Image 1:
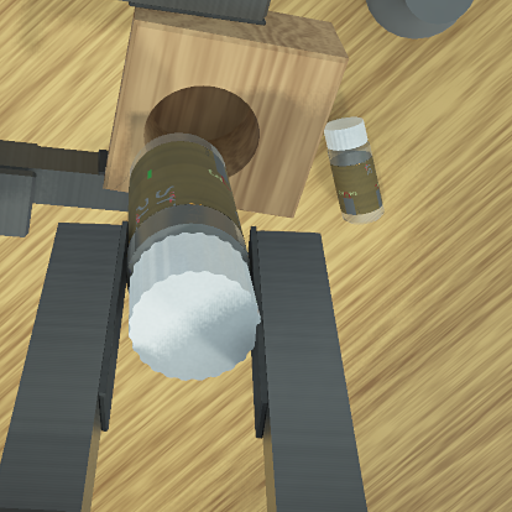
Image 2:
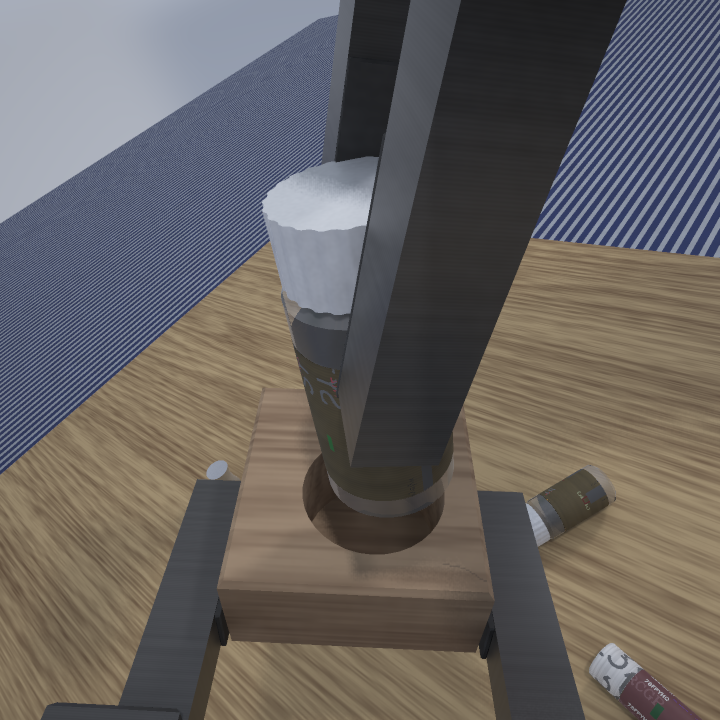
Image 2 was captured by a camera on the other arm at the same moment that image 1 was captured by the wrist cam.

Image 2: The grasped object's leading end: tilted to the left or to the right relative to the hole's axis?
Right

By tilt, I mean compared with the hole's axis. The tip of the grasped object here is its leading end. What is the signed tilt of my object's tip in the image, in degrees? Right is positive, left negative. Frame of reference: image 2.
9.1°

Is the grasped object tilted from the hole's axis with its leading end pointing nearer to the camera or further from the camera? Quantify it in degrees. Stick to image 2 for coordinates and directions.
0.5° nearer

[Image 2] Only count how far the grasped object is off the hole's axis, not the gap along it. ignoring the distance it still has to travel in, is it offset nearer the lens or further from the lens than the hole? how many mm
nearer the lens, 5.8 mm
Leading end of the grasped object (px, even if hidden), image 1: (177, 173)
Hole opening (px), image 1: (201, 136)
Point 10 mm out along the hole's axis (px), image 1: (202, 157)
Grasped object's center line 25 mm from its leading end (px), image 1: (183, 227)
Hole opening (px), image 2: (373, 489)
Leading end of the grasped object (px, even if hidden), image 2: (391, 470)
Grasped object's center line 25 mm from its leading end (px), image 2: (376, 374)
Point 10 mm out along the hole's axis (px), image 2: (375, 460)
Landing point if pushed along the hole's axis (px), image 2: (387, 513)
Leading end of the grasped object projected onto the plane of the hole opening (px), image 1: (177, 141)

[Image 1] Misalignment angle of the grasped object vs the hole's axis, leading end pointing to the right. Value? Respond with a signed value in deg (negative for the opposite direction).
-3.2

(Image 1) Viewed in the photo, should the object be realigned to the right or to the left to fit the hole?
Right
